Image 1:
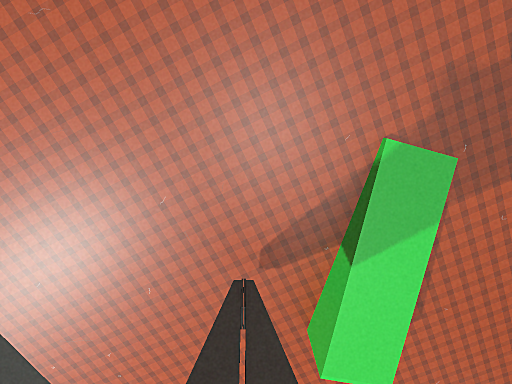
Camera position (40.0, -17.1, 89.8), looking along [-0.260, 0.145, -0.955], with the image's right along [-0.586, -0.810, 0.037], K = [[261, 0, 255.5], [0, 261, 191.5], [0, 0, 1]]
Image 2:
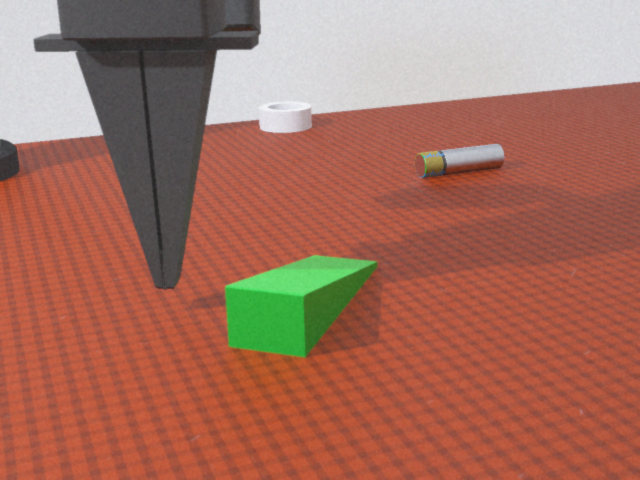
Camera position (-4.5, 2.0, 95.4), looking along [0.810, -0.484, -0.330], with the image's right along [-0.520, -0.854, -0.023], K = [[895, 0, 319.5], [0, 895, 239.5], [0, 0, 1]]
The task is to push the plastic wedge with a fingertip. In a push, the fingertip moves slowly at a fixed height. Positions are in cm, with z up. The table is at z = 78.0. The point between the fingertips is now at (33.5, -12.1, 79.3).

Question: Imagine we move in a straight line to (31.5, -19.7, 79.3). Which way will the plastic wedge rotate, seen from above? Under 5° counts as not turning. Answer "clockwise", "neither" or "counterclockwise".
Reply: clockwise
